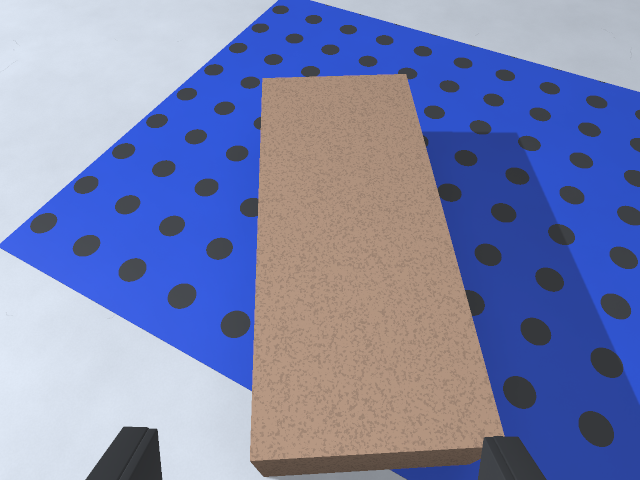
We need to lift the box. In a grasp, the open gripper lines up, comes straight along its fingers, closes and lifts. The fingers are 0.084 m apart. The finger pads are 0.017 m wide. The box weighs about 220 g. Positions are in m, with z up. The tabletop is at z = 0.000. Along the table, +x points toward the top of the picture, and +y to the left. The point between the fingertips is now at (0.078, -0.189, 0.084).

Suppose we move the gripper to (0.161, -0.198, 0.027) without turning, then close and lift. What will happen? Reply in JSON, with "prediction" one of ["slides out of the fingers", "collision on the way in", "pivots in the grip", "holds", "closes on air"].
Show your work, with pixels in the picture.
Open fingertips: (249, 282) and (425, 286)
Their height above the table: 0.027 m
Way in: a finger hits the box at (452, 342).
Answer: {"prediction": "collision on the way in"}
